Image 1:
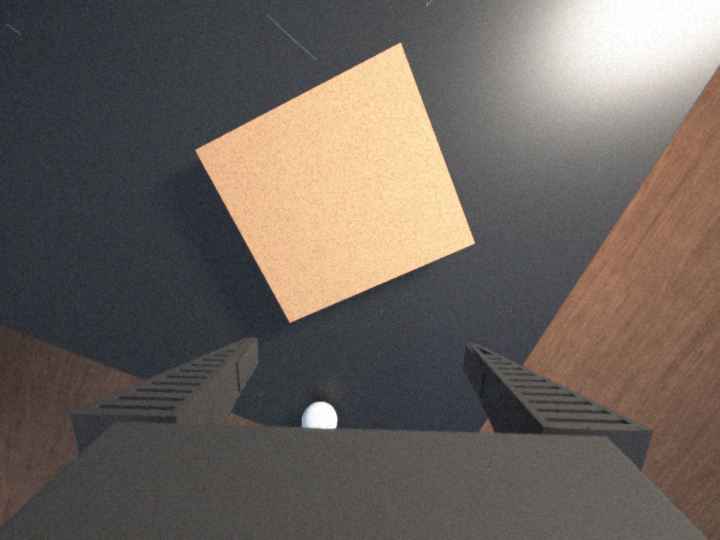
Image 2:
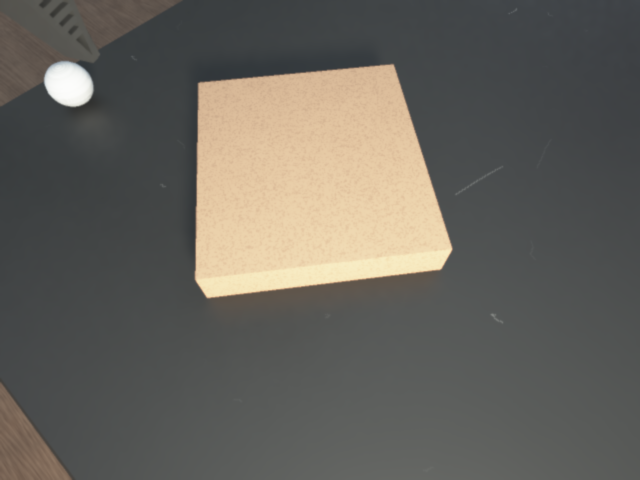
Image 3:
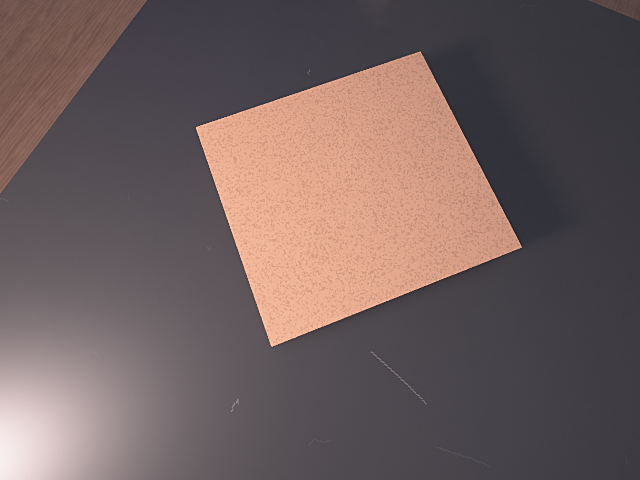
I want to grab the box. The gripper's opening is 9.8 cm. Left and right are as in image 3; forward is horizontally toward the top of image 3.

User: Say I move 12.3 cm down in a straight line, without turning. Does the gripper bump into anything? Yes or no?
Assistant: Yes
